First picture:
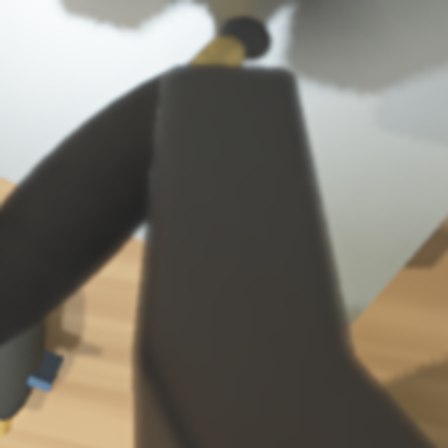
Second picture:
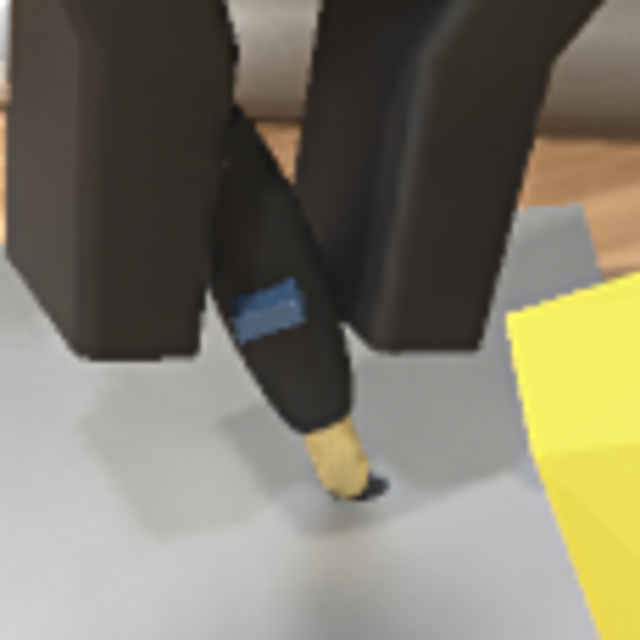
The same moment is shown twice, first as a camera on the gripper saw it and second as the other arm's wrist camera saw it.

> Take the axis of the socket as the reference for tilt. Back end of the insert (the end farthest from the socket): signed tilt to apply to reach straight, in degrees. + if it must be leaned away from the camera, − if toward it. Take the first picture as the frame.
-4°
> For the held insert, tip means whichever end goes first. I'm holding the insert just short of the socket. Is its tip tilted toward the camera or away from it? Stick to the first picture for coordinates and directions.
Toward the camera.
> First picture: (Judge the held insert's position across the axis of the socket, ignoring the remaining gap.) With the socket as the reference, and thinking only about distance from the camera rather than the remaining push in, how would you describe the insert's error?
Further from the camera than the target
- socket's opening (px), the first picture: [245, 39]
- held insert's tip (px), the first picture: [231, 48]
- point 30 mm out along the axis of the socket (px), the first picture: [125, 344]
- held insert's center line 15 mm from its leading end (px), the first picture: [122, 162]
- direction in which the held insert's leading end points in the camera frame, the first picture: [0.57, -0.59, 0.57]
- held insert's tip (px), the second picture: [350, 487]
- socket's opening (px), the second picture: [359, 486]
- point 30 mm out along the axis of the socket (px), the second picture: [336, 90]
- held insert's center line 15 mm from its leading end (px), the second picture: [282, 316]
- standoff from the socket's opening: 0.4 mm
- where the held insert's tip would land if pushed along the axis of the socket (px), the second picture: [351, 493]
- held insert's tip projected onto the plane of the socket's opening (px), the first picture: [233, 45]
